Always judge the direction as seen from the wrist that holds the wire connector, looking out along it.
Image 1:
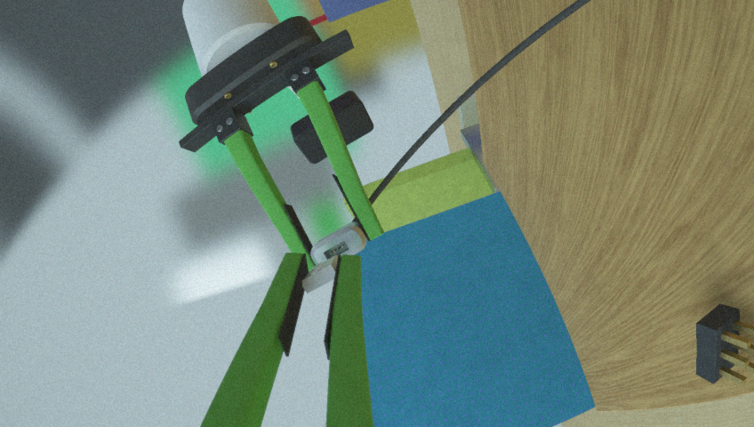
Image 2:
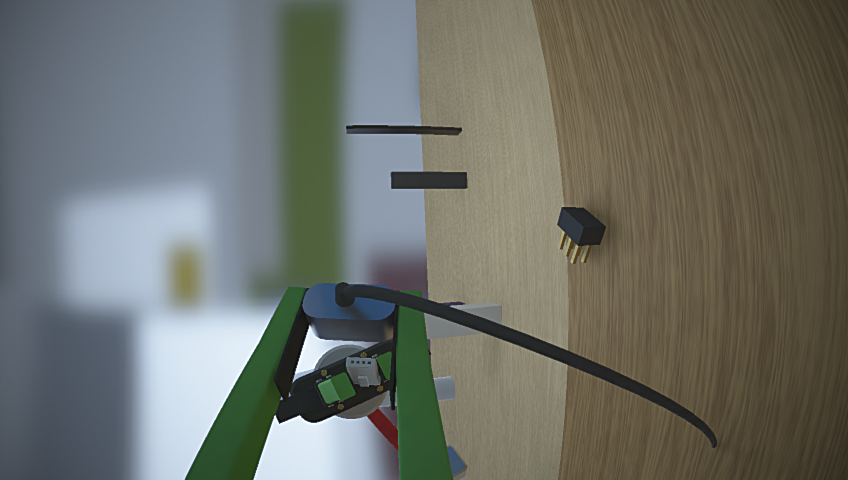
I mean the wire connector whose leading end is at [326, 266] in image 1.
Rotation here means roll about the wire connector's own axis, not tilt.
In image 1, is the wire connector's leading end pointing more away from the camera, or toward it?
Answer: Away

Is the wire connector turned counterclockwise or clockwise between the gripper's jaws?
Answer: Counterclockwise
